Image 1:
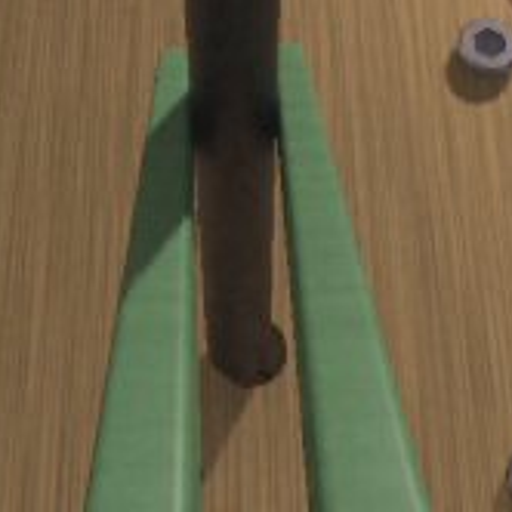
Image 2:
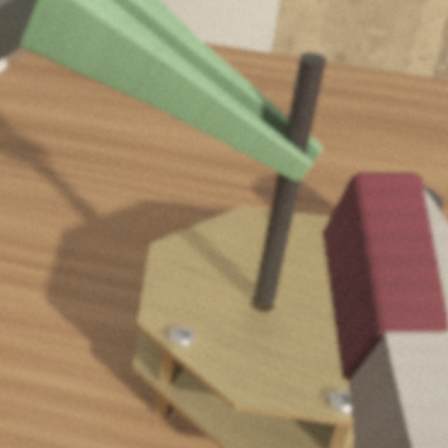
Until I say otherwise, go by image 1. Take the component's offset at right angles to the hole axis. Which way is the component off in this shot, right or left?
It's off to the left.
